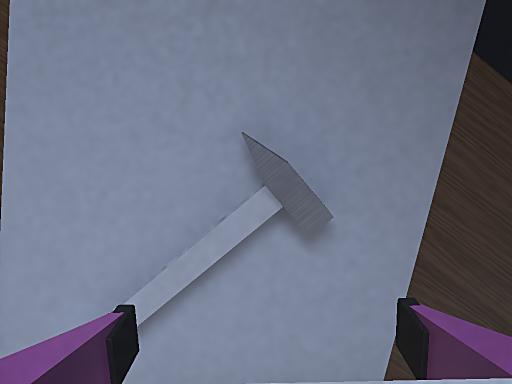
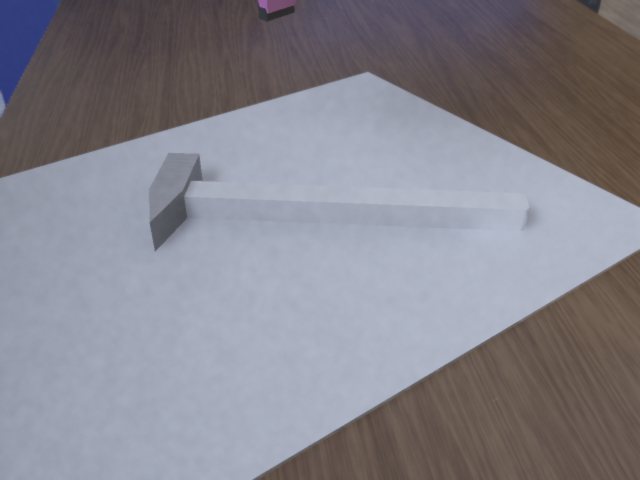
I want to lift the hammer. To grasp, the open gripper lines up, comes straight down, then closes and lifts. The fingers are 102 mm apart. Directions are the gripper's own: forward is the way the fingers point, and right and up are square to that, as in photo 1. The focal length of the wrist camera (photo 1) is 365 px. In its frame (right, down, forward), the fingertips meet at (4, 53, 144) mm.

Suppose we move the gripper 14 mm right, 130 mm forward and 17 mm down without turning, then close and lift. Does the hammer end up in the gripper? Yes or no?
No
